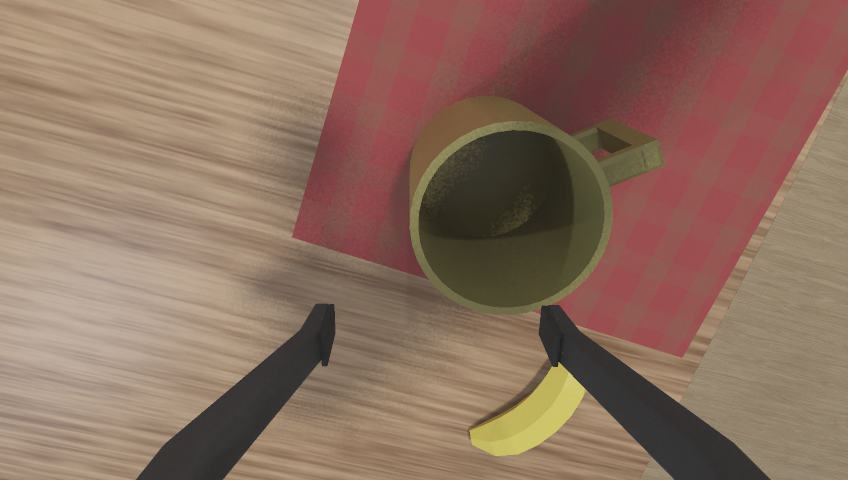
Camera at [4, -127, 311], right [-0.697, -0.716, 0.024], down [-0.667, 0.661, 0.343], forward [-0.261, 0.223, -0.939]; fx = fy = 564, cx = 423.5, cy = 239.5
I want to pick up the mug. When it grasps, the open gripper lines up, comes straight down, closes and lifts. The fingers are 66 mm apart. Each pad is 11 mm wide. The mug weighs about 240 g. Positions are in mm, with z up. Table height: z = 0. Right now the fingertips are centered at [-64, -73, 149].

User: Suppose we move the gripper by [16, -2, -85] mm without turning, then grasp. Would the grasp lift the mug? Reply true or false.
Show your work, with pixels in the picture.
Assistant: Open fingertips: [334, 204] and [479, 206]
Their height above the table: 64 mm
Way in: clear.
The fingers overlap it by 29 mm from their tips.
Width at the pads: 4 mm
Once gripped, the pads press on it head-on.
Weight: about 240 g
Center of mass: [504, 185], 45 mm horizontally from the middle of where it's gripped
The pads can hold that.
Answer: true

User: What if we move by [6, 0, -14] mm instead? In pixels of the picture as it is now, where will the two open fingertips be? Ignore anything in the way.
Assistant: [326, 288] and [519, 289]

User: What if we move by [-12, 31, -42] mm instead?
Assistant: [318, 337] and [479, 337]

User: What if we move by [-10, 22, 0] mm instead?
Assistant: [312, 377] and [508, 378]

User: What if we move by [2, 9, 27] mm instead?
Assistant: [294, 379] and [529, 380]

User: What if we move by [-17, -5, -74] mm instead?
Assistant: [391, 255] and [537, 257]

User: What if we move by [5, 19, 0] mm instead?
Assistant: [285, 346] and [486, 347]

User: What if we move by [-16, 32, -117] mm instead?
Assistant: [343, 271] and [466, 272]
